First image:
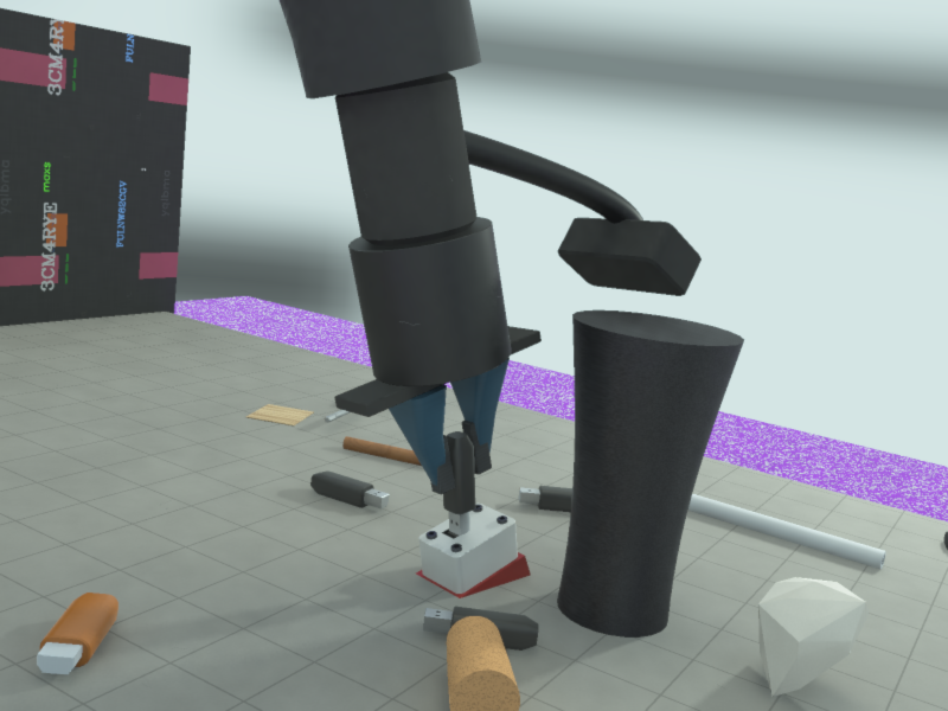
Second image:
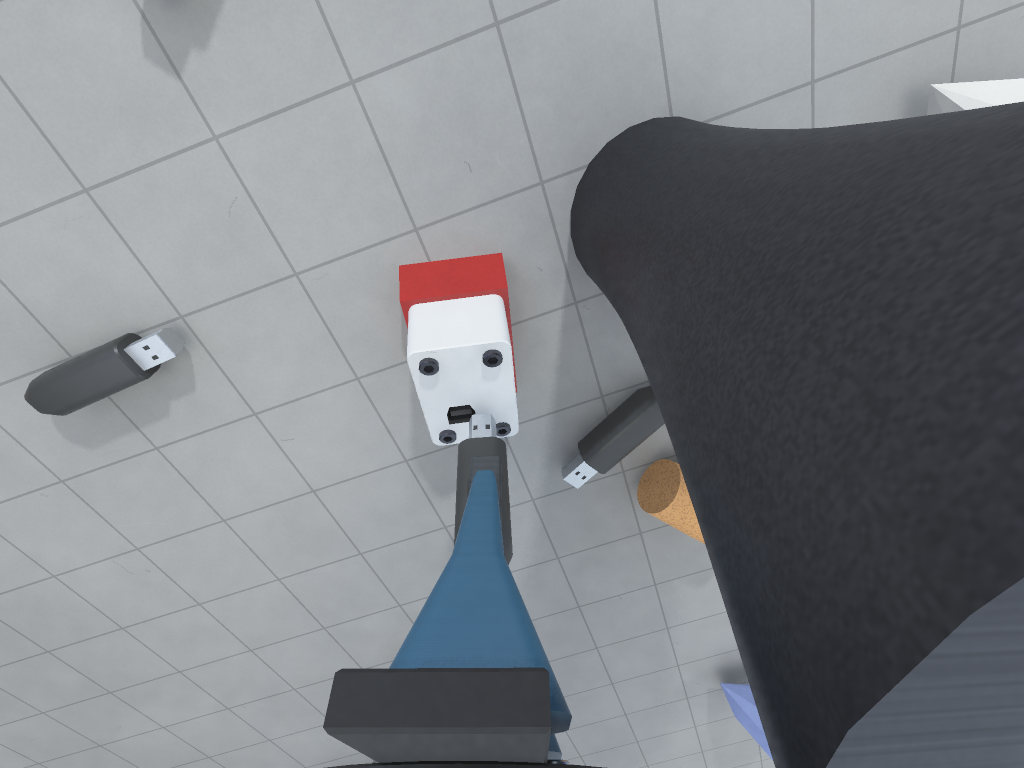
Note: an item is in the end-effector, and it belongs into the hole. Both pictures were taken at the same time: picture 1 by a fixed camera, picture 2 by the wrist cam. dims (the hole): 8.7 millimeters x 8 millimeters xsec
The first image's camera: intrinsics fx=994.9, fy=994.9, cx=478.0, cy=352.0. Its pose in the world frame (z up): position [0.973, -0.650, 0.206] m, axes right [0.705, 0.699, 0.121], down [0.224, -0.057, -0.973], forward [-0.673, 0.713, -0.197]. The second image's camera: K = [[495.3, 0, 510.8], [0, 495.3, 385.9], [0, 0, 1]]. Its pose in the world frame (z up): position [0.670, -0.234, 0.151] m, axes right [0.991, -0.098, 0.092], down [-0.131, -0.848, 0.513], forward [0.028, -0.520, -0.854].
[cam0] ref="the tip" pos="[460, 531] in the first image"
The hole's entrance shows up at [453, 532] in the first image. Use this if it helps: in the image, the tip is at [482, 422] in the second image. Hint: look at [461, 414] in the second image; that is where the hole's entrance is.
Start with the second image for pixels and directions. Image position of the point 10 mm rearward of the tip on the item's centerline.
[482, 446]
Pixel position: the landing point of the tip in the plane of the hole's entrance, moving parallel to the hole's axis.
[481, 413]
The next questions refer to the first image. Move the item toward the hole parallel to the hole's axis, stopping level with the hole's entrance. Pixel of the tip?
[461, 537]
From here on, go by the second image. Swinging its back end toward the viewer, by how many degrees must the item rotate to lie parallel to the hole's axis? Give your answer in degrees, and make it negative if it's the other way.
-6
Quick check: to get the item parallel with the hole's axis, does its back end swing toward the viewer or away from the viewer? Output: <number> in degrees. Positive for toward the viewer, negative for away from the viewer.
-6
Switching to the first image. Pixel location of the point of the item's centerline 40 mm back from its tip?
[457, 453]
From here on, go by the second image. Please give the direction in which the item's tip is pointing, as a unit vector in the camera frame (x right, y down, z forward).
[-0.05, -0.64, 0.76]
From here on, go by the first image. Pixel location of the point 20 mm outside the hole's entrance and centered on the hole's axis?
[450, 496]
